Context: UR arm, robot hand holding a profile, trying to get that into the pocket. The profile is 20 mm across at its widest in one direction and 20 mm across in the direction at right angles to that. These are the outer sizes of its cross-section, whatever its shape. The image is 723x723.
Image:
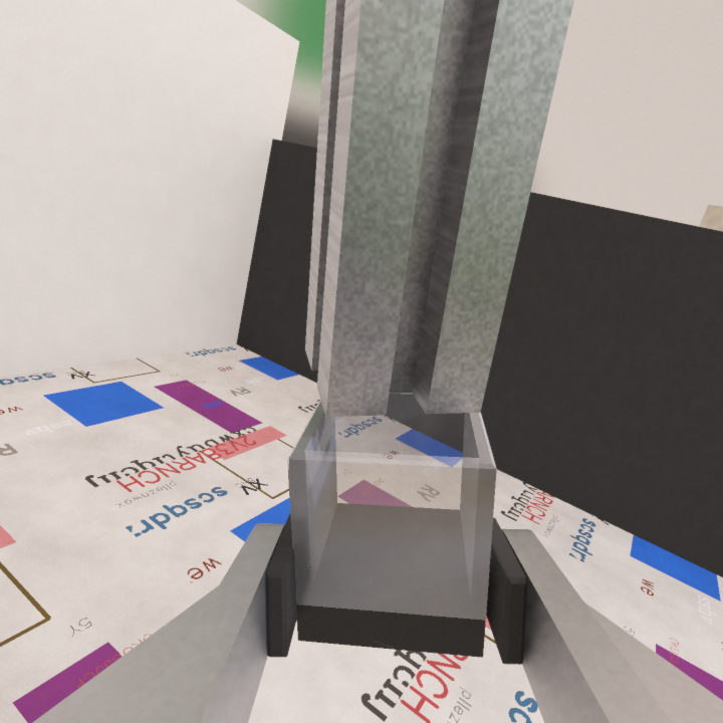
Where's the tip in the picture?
[384, 378]

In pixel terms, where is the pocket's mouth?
[395, 419]

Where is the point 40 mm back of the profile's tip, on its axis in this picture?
[429, 47]

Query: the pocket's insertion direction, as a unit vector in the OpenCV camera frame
[0.01, 0.96, 0.28]

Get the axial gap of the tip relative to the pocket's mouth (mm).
4.7 mm

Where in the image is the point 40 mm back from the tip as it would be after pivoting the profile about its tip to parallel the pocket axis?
[385, 56]

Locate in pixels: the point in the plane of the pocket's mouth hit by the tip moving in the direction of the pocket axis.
[384, 409]

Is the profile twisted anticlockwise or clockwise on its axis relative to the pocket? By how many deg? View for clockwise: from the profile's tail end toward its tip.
Anticlockwise, 20 degrees

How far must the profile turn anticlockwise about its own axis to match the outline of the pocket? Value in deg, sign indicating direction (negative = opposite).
-20

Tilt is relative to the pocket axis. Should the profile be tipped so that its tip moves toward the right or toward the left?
Its tip should move toward the right.

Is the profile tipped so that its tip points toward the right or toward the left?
Its tip points toward the left.

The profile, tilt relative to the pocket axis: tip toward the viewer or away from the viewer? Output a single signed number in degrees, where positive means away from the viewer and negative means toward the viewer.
7

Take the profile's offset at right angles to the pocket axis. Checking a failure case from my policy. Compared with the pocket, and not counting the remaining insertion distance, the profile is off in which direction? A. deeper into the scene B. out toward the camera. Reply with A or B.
A

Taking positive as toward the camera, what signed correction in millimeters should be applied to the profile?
+3.7 mm
